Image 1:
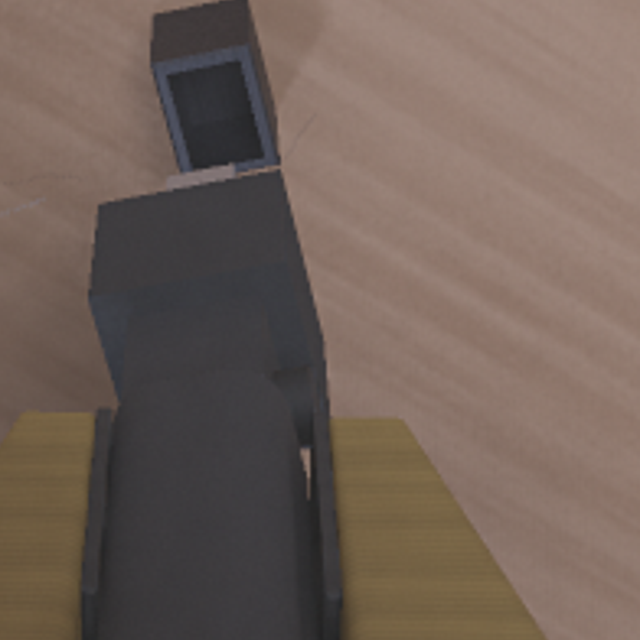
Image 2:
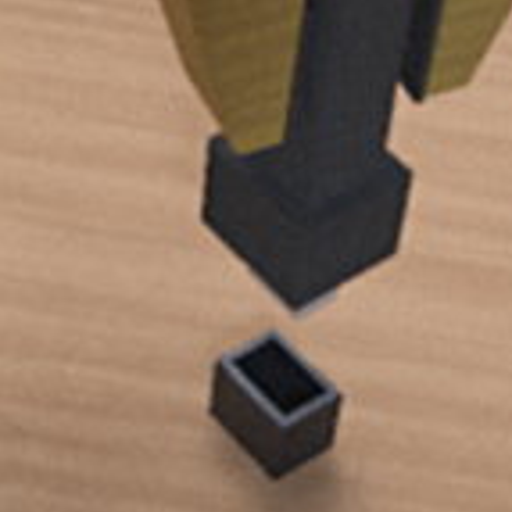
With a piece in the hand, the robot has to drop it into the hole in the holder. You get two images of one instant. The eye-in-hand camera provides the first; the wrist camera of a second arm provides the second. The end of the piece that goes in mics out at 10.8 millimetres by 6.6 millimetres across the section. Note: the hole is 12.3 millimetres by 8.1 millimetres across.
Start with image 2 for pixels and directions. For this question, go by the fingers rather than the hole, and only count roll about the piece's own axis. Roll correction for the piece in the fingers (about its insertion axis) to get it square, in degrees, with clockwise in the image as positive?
13°
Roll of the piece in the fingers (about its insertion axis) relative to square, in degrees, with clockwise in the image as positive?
-13°
